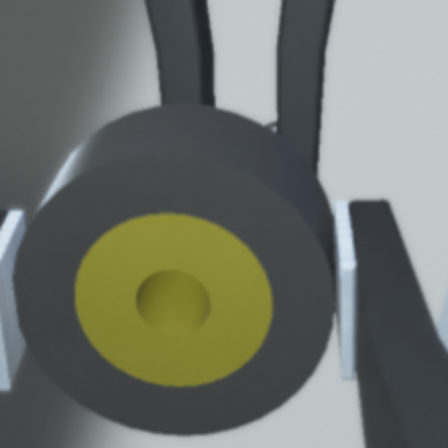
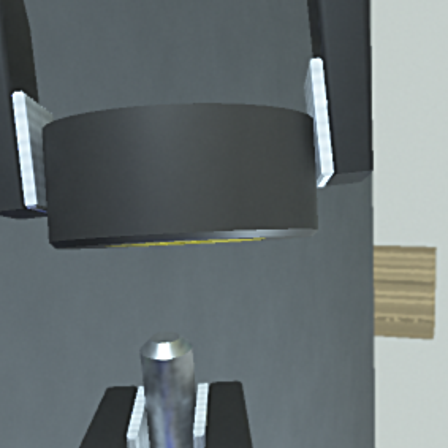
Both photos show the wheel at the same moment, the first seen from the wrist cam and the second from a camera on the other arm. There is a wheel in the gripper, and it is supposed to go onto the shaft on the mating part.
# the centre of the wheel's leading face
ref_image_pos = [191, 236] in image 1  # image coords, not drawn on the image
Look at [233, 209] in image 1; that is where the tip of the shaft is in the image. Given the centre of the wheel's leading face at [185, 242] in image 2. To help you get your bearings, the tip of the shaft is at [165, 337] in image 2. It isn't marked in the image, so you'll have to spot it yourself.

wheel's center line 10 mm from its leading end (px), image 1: [179, 279]
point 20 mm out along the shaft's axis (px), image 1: [214, 235]
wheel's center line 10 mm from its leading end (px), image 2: [181, 166]
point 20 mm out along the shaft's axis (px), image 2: [151, 193]
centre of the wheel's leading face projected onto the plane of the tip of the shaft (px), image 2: [192, 332]
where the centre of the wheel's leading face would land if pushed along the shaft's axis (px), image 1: [206, 219]

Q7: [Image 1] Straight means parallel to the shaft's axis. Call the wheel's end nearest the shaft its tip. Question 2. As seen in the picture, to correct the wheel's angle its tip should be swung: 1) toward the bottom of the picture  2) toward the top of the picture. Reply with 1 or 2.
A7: 1

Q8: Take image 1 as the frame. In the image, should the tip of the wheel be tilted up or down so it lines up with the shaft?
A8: down

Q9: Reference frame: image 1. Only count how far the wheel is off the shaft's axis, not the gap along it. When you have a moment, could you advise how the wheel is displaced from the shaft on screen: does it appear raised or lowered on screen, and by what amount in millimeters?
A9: Lowered, 1 mm

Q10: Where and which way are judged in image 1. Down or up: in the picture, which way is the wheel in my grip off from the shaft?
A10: down

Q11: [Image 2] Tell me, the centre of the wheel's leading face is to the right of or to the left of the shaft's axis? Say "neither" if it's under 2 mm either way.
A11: right

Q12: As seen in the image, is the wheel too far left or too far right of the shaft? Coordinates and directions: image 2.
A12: Too far right
